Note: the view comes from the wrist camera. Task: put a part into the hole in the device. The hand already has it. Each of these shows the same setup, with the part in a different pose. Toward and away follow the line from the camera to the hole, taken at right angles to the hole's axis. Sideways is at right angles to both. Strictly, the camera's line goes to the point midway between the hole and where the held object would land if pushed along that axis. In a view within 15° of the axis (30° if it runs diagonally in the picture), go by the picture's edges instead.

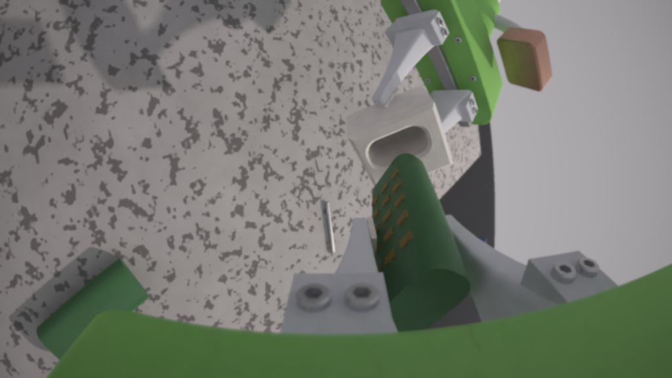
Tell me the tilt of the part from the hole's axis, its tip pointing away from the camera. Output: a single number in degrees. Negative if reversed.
+13
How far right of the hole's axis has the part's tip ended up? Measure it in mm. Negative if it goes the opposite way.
-5
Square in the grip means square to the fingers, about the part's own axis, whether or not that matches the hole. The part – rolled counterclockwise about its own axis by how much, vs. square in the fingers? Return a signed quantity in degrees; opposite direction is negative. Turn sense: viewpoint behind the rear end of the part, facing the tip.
-31
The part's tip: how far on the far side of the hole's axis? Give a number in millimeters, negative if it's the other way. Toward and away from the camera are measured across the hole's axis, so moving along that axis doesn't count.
+9
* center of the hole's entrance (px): (399, 148)

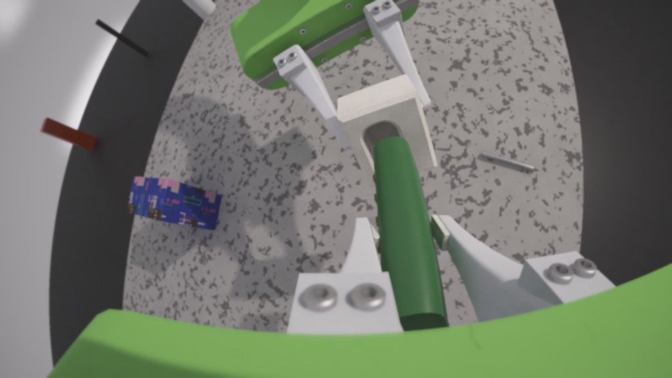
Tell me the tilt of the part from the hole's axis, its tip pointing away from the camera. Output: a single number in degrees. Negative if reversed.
-3
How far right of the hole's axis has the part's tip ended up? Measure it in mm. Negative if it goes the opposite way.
+3
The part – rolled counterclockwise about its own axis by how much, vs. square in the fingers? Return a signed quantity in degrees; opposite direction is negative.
+24
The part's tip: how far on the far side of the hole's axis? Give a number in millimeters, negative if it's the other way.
-1
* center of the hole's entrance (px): (386, 150)

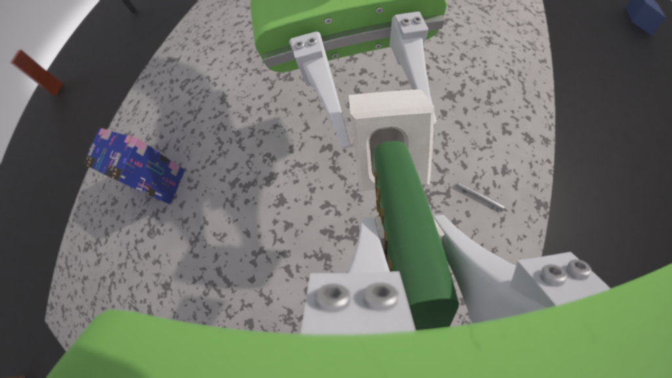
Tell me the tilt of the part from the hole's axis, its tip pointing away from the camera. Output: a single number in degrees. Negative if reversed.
0
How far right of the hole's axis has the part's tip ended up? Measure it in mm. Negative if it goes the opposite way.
0
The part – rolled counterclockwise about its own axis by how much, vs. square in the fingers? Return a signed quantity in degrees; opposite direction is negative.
+6
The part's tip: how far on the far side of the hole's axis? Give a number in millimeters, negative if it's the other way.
0
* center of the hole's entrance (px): (388, 157)

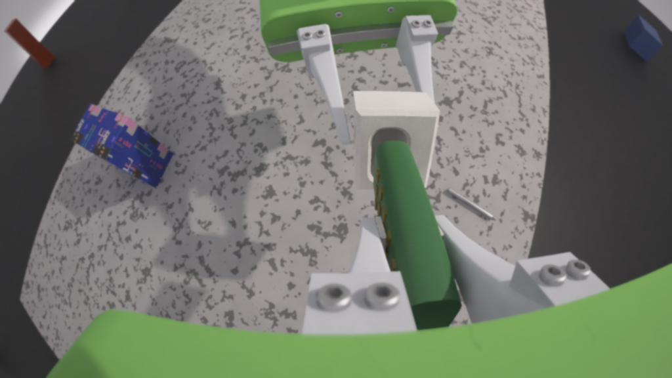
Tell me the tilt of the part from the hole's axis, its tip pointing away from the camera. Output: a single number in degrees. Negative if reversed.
0
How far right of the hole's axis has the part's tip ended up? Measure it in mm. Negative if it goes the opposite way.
0
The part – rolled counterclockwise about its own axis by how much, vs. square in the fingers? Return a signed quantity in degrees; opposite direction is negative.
0
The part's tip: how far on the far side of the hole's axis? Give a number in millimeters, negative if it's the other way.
0
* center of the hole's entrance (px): (388, 158)
